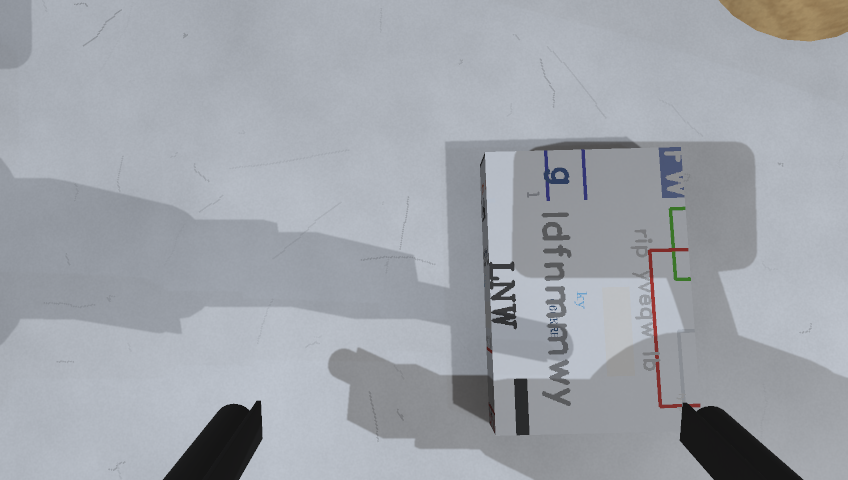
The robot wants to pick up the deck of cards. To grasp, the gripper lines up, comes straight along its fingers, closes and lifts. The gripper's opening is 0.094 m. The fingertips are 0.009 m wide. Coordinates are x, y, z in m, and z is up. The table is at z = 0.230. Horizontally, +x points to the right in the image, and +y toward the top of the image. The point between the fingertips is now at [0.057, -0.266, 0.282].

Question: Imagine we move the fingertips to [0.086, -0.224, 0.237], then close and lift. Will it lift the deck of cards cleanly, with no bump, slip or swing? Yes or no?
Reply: Yes

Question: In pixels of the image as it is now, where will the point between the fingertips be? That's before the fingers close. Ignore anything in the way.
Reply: [550, 251]

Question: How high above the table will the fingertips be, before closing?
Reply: 0.007 m

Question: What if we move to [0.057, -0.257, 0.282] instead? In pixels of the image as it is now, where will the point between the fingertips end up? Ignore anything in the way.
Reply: [470, 381]

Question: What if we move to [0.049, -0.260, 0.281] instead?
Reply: [437, 393]

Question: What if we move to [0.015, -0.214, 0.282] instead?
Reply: [288, 193]

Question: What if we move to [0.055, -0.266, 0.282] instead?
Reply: [462, 420]
